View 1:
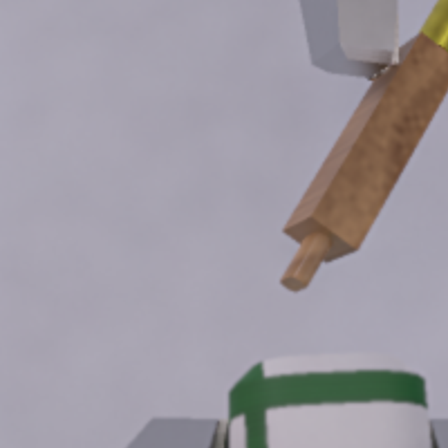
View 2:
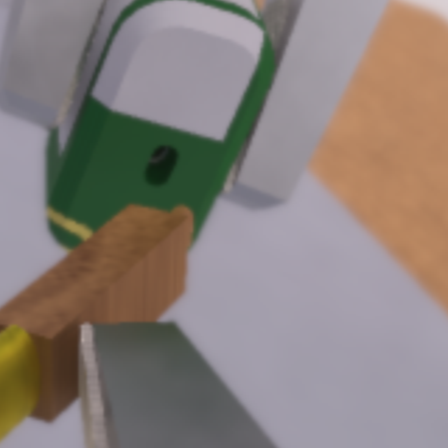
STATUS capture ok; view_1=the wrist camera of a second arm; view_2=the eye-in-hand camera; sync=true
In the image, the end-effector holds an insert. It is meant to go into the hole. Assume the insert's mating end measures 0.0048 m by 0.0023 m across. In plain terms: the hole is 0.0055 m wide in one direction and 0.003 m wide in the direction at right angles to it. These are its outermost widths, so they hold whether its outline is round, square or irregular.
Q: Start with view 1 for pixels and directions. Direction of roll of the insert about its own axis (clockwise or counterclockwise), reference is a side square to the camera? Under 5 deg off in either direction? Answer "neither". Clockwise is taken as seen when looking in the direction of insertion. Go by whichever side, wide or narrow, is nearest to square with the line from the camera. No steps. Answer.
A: counterclockwise

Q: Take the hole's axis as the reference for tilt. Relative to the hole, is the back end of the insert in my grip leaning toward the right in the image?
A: Yes

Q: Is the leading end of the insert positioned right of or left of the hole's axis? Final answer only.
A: left

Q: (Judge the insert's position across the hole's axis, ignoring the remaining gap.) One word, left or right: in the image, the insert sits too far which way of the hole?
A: left

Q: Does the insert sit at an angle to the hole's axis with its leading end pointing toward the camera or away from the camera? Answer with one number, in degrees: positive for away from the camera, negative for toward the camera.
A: -4.3

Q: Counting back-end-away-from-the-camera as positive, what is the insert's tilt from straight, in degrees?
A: 4.3 degrees

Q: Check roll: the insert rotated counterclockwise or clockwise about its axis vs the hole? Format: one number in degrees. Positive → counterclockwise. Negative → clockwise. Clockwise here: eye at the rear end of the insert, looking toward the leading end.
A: +21.6

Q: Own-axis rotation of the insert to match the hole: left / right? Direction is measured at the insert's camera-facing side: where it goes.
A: left
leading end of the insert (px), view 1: x=293, y=284
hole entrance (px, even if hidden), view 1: x=309, y=395
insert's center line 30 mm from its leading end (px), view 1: x=414, y=78
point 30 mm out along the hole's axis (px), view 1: x=293, y=137
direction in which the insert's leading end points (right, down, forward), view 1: [-0.47, 0.79, -0.39]
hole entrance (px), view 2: x=161, y=165
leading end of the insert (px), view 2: x=182, y=226
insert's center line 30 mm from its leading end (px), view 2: x=36, y=356
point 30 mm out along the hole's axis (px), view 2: x=189, y=339
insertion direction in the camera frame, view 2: [0.01, -0.45, 0.89]
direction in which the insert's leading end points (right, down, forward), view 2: [0.52, -0.26, 0.82]
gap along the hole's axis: 12 mm
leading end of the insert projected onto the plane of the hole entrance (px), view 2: x=171, y=163
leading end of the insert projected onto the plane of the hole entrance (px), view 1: x=299, y=394

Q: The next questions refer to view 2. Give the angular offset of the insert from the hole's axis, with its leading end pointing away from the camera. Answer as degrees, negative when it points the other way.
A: +15.9

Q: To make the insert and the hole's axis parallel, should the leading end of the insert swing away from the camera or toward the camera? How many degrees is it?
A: toward, 15.9 deg
